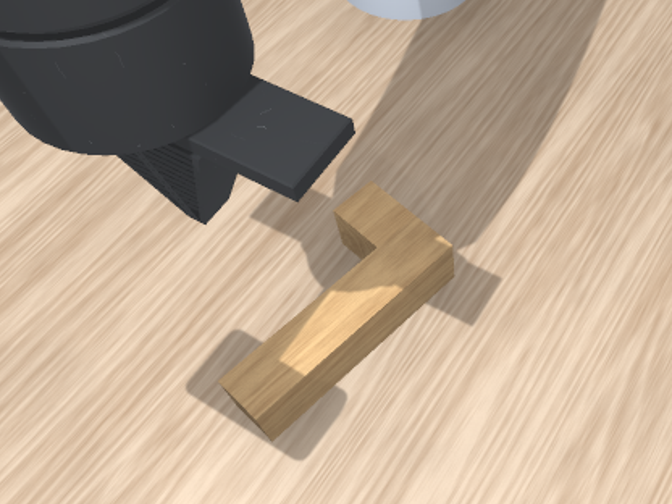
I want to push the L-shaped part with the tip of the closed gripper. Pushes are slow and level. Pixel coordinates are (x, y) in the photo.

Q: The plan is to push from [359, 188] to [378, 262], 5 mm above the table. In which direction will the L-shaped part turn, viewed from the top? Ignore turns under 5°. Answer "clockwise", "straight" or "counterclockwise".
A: clockwise

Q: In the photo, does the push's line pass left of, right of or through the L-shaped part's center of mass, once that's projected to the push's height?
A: Right of it

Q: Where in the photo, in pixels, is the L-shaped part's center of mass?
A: [353, 303]

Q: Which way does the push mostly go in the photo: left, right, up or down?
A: down
